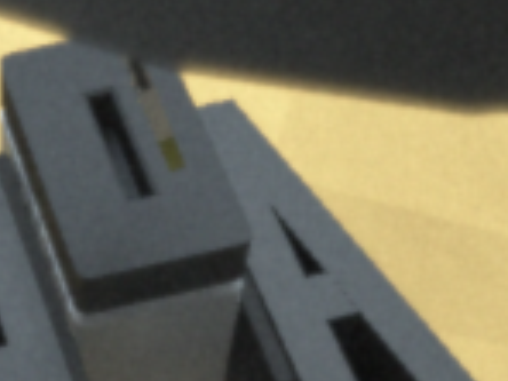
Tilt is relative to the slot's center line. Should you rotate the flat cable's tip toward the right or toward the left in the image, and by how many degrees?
Toward the left, 13°

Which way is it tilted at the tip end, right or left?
right

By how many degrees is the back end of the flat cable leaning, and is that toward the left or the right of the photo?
13°, toward the left.

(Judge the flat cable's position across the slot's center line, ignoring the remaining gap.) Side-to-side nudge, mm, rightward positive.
-2.1 mm

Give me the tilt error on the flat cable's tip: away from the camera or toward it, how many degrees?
Away from the camera, 7°

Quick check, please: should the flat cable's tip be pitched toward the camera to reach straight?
Yes

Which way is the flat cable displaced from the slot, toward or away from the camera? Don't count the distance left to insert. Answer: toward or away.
toward

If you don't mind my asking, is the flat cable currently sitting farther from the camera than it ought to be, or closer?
closer
